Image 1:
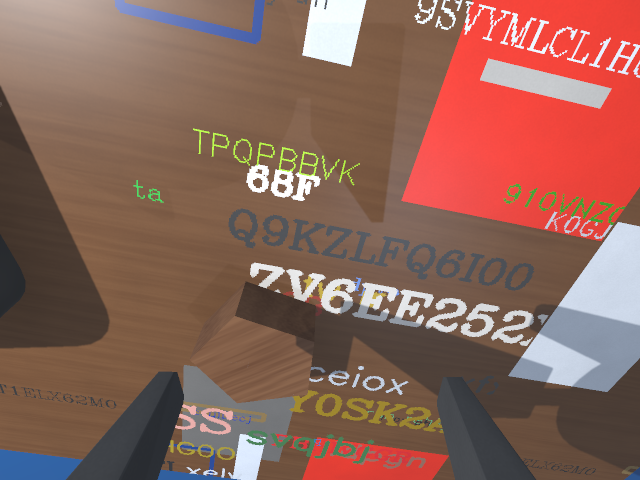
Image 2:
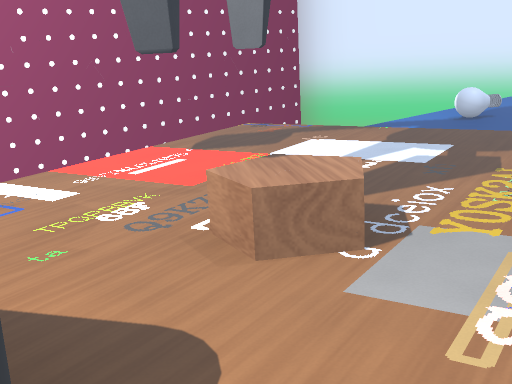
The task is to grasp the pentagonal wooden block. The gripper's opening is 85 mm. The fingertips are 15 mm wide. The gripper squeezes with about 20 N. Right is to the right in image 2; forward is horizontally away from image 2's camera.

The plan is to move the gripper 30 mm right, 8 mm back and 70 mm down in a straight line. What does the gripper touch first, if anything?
The pentagonal wooden block
